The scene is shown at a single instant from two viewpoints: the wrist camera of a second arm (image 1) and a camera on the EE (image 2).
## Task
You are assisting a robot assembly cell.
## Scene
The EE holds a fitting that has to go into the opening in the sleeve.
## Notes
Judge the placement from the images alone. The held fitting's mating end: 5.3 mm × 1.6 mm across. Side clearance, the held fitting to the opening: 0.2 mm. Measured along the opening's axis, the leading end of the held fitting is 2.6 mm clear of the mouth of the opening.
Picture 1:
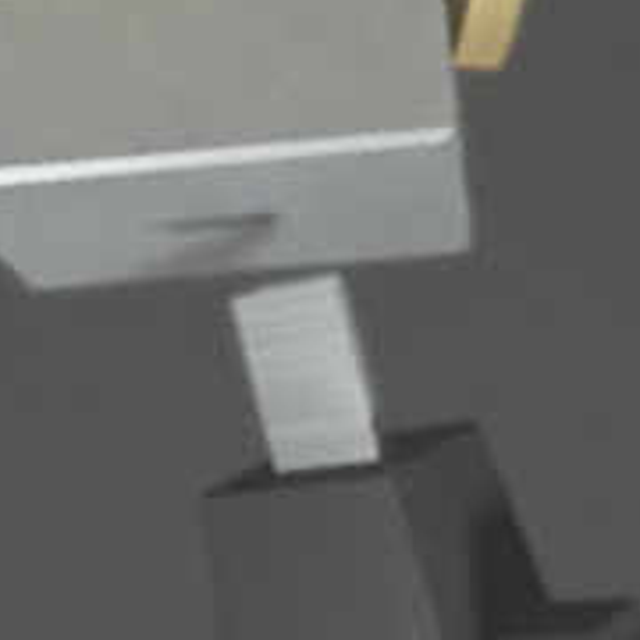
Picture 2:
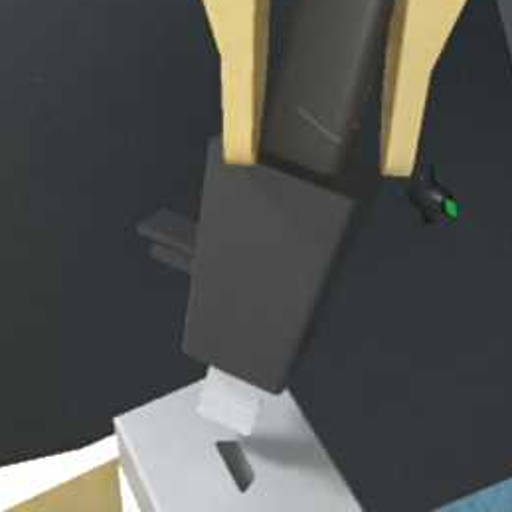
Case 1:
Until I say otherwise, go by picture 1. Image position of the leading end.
(290, 284)
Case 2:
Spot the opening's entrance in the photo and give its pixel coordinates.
(218, 223)
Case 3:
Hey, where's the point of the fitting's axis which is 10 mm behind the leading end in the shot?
(362, 545)
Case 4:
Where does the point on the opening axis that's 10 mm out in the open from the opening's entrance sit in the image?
(227, 490)
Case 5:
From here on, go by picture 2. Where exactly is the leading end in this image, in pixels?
(226, 420)
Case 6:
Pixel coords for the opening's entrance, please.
(236, 463)
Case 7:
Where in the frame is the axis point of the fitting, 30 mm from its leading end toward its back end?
(311, 116)
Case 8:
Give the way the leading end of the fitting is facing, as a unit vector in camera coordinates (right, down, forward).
[-0.27, 0.93, 0.24]
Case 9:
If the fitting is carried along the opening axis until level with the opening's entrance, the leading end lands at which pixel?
(226, 437)
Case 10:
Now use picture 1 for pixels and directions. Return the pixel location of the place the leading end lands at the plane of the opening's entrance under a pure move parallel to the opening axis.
(287, 219)
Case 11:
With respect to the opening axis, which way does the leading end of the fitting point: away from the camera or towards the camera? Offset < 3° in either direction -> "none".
towards
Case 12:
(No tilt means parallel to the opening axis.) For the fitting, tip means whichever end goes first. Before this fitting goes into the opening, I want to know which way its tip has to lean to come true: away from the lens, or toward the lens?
Away from the lens
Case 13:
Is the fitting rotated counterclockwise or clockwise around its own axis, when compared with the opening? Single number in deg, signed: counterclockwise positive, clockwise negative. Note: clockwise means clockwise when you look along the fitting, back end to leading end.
36.6
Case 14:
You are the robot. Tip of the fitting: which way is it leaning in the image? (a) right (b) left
b
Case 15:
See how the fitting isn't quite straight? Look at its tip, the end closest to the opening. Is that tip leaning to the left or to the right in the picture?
Left
